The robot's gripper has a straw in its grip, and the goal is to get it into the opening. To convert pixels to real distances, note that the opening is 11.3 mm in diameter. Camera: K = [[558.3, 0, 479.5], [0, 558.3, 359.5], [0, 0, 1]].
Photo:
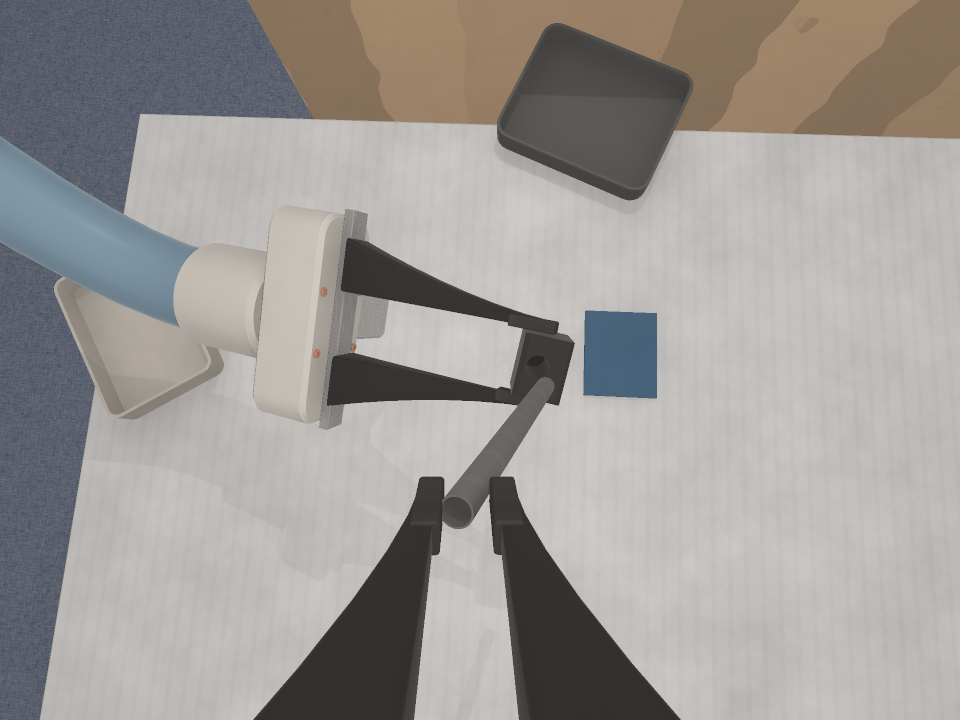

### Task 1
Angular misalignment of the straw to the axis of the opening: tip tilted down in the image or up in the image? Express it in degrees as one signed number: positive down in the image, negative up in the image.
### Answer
0
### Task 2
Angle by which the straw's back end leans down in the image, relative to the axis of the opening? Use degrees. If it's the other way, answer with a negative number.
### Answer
0
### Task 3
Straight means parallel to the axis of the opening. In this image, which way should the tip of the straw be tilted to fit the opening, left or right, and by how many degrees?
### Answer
Left, 14 degrees
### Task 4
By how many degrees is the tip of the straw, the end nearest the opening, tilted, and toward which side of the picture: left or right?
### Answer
14° to the right
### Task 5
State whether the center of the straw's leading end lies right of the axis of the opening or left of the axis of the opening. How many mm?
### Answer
2 mm right
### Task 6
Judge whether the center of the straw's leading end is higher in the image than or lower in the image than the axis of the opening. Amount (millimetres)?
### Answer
5 mm lower
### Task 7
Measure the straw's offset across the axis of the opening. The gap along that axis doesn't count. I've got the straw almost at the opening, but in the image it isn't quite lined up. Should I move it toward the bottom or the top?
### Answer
top
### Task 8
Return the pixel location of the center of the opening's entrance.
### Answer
(537, 367)
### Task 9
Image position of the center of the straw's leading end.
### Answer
(545, 386)
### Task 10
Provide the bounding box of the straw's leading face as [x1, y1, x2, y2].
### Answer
[536, 377, 554, 395]
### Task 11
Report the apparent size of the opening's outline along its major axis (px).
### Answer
23
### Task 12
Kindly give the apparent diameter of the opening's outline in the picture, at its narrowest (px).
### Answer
22
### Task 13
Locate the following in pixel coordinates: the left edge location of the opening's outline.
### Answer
(526, 366)
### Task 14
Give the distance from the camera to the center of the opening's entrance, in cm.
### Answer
27.4 cm
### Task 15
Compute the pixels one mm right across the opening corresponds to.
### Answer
2.1
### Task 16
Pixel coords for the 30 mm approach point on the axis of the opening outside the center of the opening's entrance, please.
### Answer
(542, 380)
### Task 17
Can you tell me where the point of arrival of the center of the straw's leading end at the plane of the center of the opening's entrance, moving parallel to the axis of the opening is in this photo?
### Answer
(541, 376)
